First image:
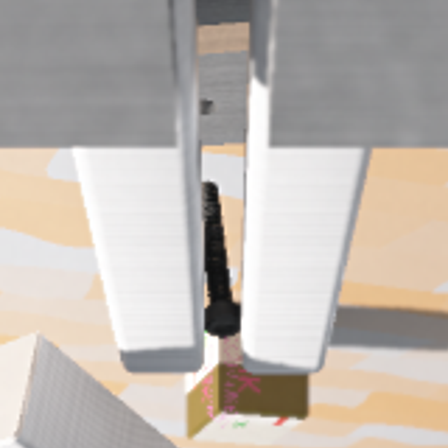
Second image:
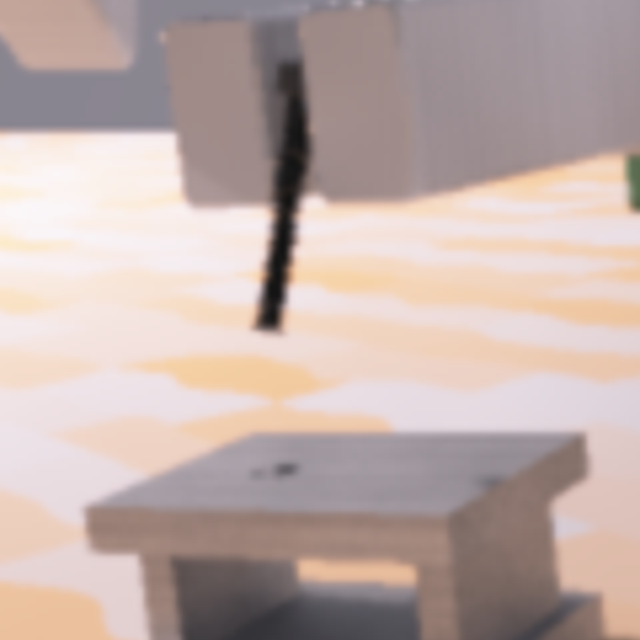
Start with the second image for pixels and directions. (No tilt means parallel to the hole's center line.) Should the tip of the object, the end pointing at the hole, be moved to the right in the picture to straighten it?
Yes
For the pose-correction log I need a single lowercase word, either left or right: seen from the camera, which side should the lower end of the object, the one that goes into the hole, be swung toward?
right
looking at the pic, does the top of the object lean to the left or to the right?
right
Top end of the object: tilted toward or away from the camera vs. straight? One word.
away
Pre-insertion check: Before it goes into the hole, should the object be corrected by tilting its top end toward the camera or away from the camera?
Its top end should be tilted 8° toward the camera.
